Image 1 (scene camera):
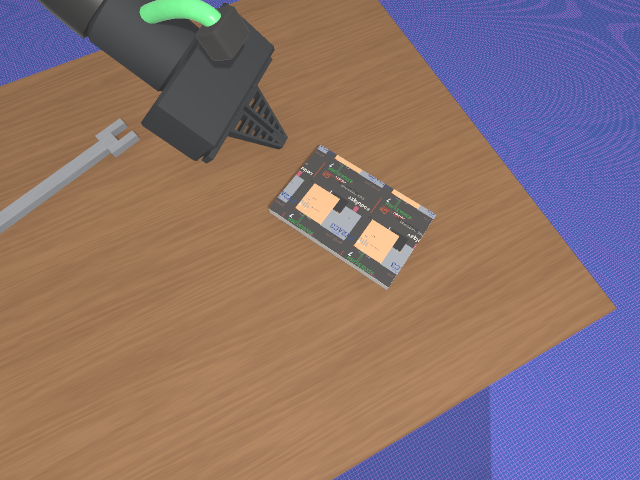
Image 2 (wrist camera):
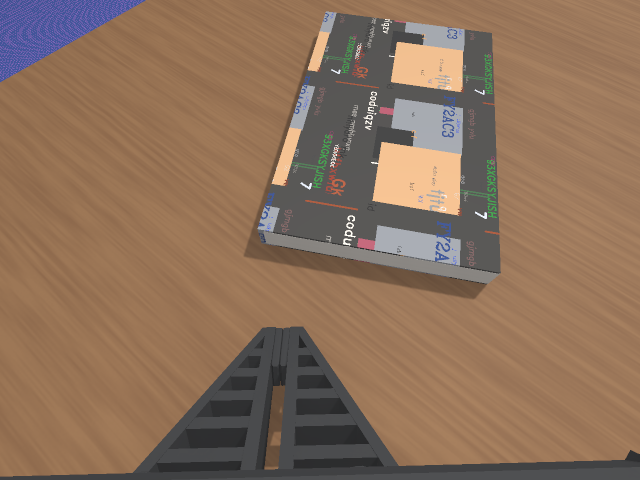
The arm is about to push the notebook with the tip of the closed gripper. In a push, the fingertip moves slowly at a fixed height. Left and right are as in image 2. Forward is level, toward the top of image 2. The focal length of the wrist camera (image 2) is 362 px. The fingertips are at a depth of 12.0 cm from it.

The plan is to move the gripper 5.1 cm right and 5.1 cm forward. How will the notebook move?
It slides, and turns counterclockwise by about 15° (seen from above).
